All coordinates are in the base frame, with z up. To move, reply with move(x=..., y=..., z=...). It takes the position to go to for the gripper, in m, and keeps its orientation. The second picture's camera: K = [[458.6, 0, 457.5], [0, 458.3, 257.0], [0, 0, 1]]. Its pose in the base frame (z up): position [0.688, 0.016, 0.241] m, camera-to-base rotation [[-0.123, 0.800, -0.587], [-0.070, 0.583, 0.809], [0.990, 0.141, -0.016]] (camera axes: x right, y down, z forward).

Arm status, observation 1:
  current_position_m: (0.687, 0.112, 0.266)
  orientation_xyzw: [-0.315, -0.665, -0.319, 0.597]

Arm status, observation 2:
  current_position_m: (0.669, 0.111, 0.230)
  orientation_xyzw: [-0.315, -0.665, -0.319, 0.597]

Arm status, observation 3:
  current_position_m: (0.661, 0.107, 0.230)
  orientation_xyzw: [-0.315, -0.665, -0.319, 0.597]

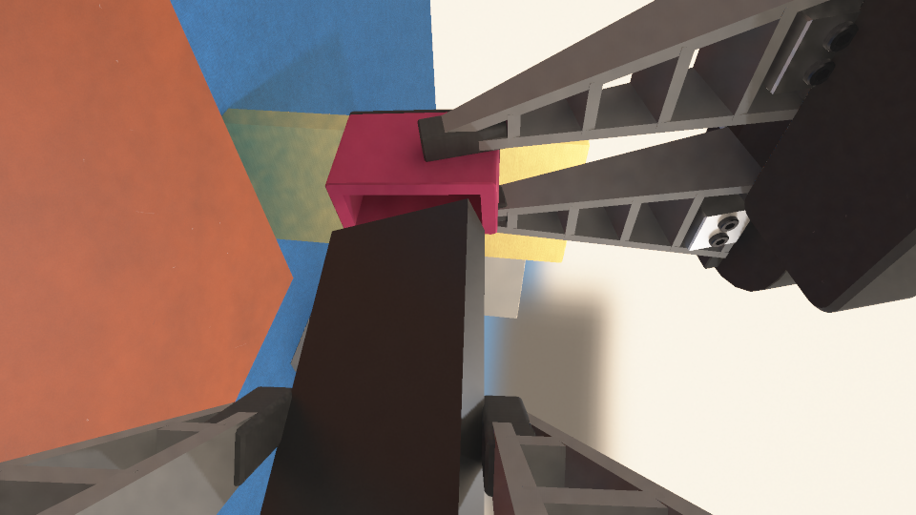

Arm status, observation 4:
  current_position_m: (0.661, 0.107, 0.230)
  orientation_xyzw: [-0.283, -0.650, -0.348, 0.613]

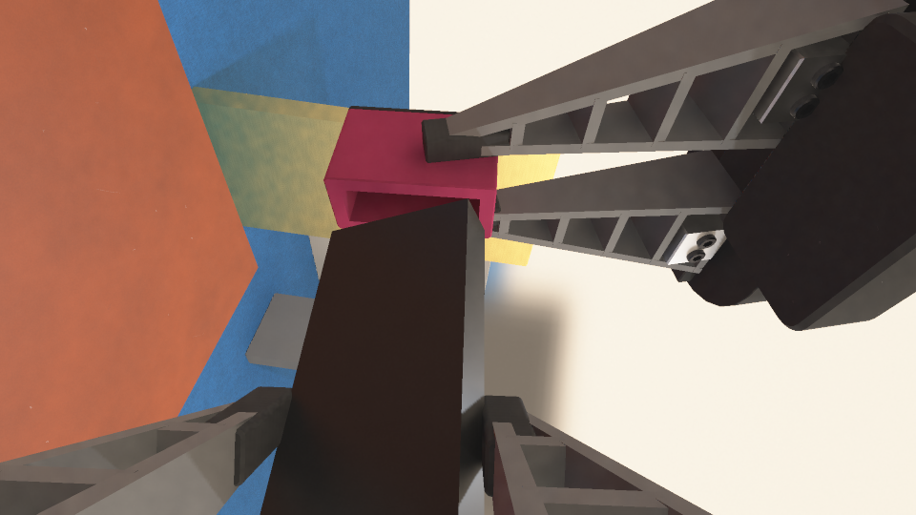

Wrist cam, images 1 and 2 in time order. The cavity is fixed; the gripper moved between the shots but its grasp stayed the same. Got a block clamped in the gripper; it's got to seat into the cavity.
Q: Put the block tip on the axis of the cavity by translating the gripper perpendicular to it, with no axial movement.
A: move(x=0.661, y=0.114, z=0.229)
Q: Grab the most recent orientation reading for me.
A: [-0.283, -0.650, -0.348, 0.613]
